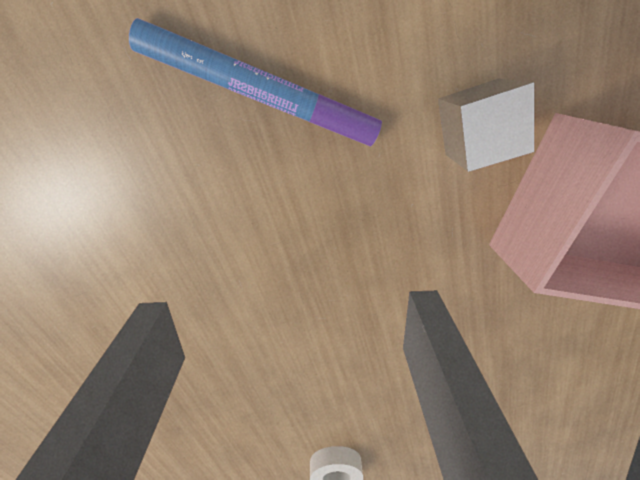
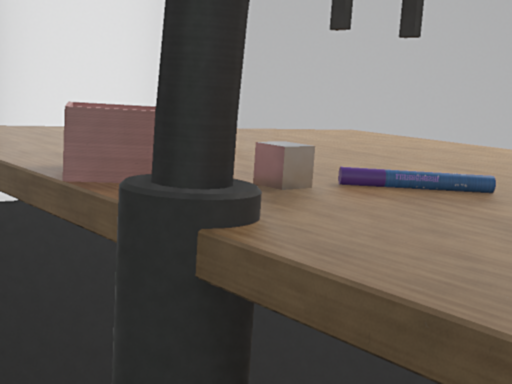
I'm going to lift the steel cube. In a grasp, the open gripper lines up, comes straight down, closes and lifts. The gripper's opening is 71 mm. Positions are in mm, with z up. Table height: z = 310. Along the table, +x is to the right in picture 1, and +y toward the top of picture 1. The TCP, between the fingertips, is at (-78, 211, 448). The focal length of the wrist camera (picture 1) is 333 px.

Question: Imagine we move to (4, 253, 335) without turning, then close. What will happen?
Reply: A finger hits the steel cube on the way in.

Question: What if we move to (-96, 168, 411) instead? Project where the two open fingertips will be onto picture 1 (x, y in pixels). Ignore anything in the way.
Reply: (184, 341) and (336, 335)

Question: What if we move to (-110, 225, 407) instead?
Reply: (124, 229) and (303, 221)

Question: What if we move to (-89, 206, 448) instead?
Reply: (145, 341) and (368, 332)

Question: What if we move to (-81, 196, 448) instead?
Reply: (178, 362) and (391, 353)

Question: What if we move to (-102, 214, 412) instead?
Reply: (147, 259) and (325, 251)

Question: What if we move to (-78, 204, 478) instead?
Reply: (138, 440) and (432, 428)

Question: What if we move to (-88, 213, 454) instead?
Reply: (133, 339) and (376, 329)
